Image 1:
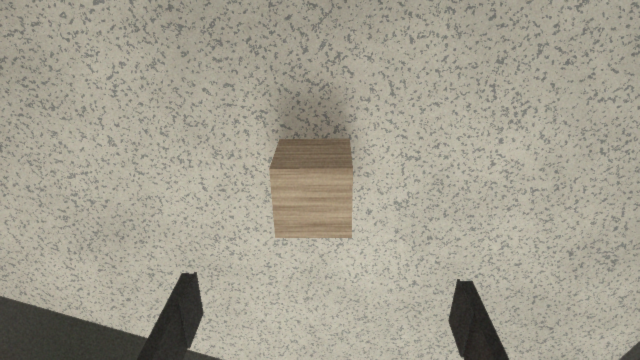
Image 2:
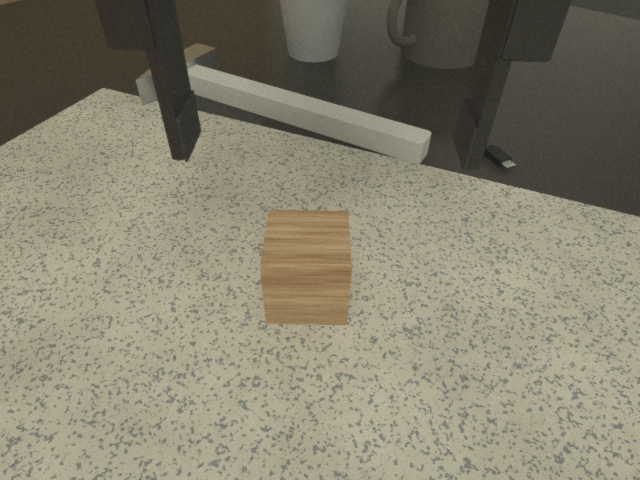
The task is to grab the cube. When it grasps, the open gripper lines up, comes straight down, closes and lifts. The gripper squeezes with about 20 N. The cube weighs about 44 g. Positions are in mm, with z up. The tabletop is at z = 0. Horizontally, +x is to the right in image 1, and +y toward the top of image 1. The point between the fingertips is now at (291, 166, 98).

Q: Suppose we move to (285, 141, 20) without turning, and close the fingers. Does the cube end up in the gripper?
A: No

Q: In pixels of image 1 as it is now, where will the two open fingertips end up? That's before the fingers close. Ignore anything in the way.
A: (234, 235) and (401, 239)

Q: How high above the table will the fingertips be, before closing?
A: 20 mm

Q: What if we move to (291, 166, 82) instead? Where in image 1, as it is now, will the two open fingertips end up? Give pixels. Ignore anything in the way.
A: (211, 268) and (442, 274)

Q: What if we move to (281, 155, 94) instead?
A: (182, 306) and (421, 313)

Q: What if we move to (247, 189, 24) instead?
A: (155, 165) and (340, 169)

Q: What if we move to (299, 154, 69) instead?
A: (237, 272) and (448, 277)

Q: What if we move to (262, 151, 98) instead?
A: (138, 318) and (377, 326)

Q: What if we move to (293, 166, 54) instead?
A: (231, 232) and (433, 237)
